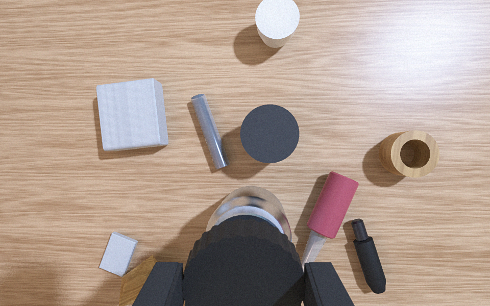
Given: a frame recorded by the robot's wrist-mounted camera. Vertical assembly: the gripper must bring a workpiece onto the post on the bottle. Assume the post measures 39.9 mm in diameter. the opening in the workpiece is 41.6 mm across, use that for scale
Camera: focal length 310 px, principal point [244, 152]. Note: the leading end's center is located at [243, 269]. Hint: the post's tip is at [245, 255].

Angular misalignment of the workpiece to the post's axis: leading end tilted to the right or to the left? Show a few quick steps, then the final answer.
Leading end at [243, 269]
10 mm back along its center line: [243, 286]
If it were straight, that would be at [242, 279]
The difference has a component of 2.6 px to the right
At about 2.64 px/mm, that's 2.6 / 2.64 = 1.0 mm
Its tail end leans asin(1.0 / 10) = 6° that way, so its leading end points to the left
So: left
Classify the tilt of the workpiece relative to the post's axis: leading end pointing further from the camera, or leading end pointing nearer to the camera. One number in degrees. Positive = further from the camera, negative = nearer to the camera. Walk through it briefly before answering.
Leading end at [243, 269]
10 mm back along its center line: [243, 286]
If it were straight, that would be at [242, 279]
The difference has a component of 6.9 px further from the camera
At about 2.61 px/mm, that's 6.9 / 2.61 = 2.6 mm
Its tail end leans asin(2.6 / 10) = 15° that way, so its leading end points nearer to the camera
So: -15
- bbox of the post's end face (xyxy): [205, 214, 286, 295]
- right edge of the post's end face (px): [285, 262]
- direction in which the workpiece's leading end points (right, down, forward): [0.00, -0.28, 0.96]
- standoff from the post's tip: 17.5 mm
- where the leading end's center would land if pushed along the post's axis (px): [246, 255]
